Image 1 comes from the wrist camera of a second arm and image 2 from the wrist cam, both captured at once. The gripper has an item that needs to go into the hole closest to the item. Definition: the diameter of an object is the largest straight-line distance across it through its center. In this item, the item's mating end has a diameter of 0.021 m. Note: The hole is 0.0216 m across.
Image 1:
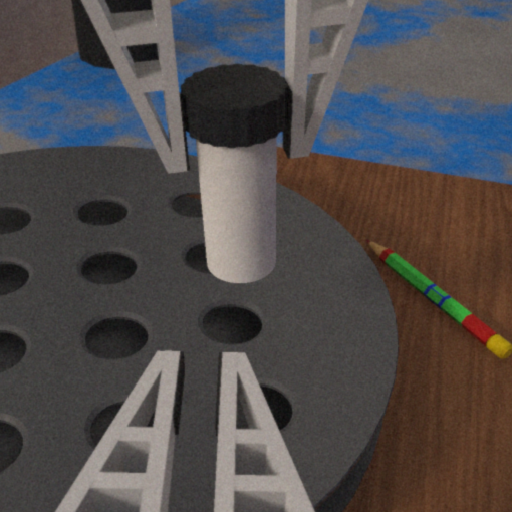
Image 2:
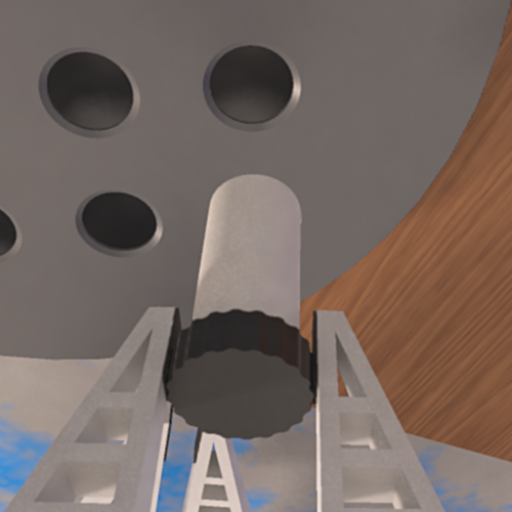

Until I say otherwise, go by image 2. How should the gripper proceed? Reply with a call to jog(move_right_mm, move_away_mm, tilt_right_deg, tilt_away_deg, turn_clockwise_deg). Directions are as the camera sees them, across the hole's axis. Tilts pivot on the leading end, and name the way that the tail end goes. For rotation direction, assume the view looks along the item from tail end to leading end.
jog(0.3, -12.9, 4, -1, 0)
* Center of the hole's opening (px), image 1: (232, 321)
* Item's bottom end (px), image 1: (241, 263)
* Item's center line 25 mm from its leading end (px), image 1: (238, 192)
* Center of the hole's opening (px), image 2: (251, 88)
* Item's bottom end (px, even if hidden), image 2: (255, 209)
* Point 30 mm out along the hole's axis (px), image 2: (254, 151)
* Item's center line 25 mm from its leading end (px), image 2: (249, 283)
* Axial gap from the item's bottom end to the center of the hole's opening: 34.4 mm
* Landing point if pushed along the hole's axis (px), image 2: (252, 133)
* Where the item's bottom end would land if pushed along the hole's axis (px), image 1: (238, 345)
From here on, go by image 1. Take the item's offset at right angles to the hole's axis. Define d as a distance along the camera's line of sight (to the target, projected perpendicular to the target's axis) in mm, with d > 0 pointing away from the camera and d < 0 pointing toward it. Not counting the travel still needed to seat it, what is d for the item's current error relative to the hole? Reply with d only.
-12.7
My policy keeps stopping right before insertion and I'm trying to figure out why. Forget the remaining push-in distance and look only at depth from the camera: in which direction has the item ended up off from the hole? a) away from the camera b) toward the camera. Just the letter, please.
b
